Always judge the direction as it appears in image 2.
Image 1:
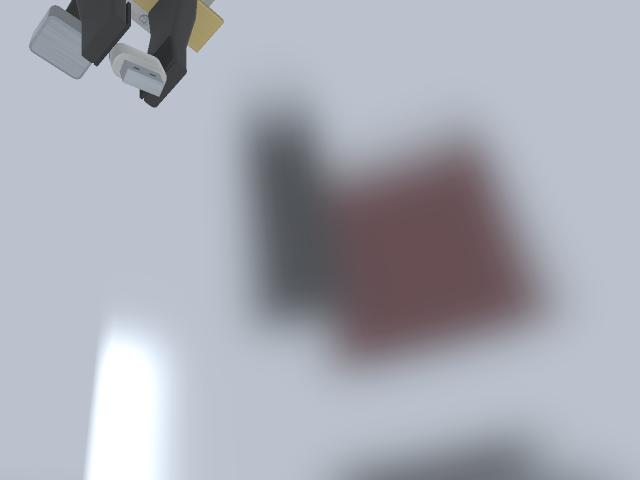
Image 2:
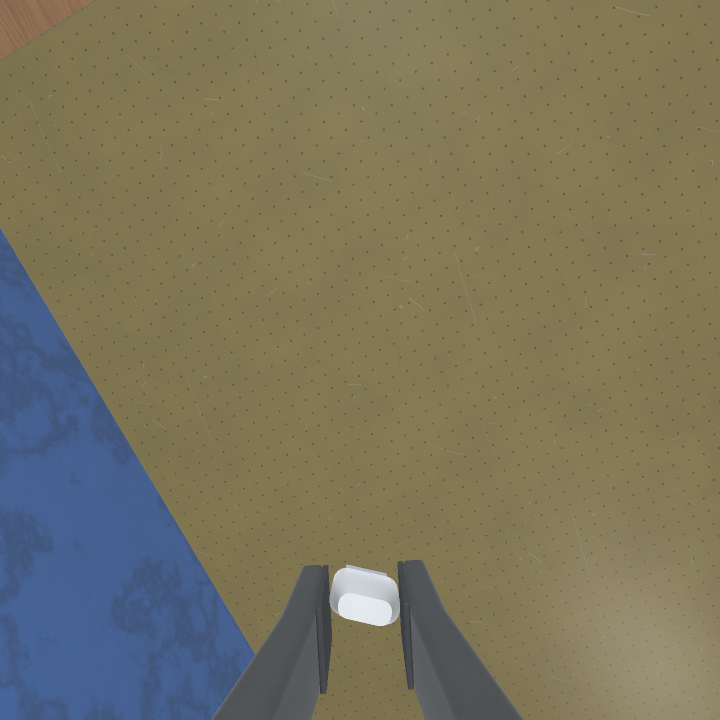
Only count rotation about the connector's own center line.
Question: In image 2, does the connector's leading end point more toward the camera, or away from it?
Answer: away
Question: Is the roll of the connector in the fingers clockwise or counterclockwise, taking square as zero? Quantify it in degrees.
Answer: clockwise, 15°
